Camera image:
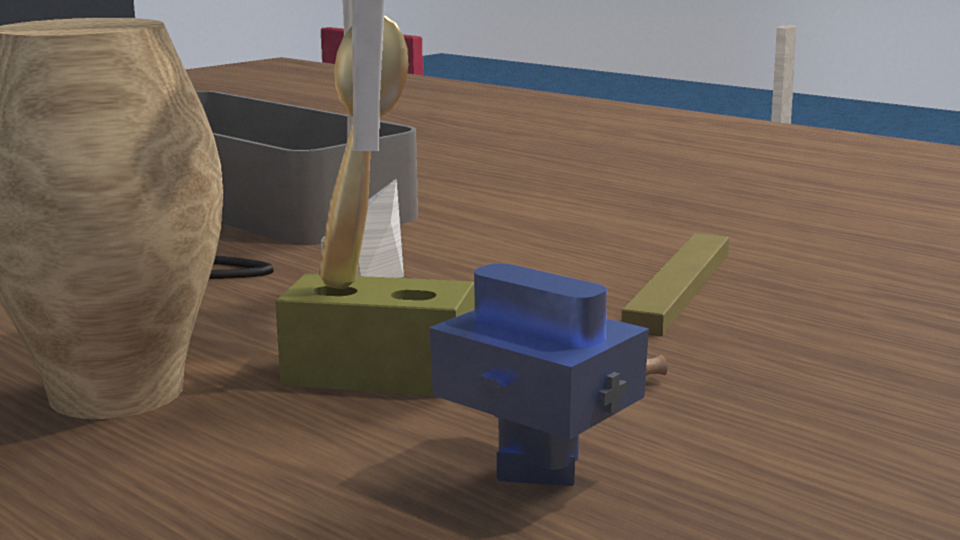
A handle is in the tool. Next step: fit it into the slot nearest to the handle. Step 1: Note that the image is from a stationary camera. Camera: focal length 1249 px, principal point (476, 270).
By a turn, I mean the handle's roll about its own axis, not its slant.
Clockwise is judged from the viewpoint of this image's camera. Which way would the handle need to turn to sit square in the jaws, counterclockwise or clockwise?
Counterclockwise

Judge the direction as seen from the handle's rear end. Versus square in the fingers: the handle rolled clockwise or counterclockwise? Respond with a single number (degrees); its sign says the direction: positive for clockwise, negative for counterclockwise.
11
